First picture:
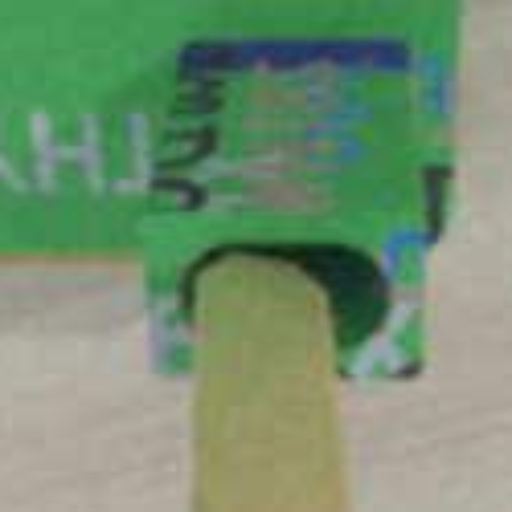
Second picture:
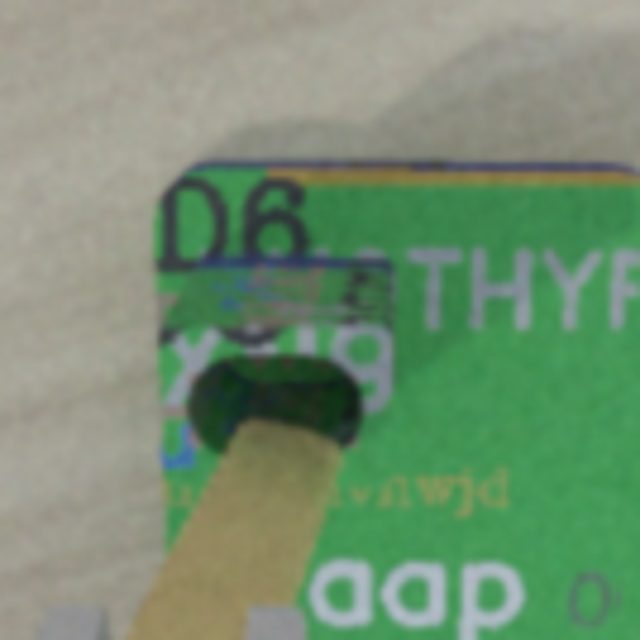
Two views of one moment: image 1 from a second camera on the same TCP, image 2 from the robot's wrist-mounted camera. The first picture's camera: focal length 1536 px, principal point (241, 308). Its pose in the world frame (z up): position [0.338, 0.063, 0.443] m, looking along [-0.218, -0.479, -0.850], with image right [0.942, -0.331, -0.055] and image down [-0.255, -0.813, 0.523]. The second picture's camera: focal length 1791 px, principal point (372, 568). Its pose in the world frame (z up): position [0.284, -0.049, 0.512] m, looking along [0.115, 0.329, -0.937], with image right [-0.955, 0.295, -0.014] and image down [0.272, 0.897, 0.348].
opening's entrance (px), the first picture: (284, 298)
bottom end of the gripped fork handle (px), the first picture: (261, 271)
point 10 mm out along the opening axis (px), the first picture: (280, 359)
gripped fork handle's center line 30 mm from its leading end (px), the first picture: (271, 478)
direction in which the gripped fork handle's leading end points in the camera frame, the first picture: [-0.01, -0.53, 0.85]
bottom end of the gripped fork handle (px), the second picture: (293, 438)
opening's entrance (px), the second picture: (275, 408)
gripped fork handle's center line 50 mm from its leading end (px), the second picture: (219, 605)
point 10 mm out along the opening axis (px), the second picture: (269, 434)
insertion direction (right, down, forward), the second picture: [0.01, -0.35, 0.94]
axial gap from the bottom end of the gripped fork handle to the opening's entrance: 0.6 mm
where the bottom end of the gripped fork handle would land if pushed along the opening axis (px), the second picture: (294, 437)
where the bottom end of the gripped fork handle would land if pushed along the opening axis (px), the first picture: (261, 267)

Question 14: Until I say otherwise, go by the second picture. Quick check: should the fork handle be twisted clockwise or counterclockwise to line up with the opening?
counterclockwise

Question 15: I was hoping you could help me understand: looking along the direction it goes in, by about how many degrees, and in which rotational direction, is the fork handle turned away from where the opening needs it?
15° clockwise

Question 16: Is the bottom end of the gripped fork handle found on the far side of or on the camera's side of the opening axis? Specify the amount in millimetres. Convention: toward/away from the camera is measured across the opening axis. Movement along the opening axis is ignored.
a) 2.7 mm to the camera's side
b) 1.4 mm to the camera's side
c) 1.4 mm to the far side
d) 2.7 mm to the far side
d

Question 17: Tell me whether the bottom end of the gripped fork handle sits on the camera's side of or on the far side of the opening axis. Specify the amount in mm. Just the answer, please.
far side, 2.7 mm

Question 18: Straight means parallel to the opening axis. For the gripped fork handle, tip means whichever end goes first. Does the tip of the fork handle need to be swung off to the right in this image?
No.

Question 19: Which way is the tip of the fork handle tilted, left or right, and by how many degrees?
Right, 4 degrees
